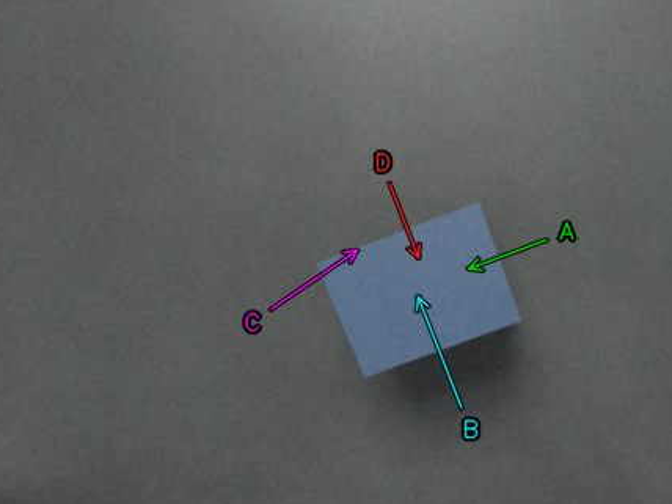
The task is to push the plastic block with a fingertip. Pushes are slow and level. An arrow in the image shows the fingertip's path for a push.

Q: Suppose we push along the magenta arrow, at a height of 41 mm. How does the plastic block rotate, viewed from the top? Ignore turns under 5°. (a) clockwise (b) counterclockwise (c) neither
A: a
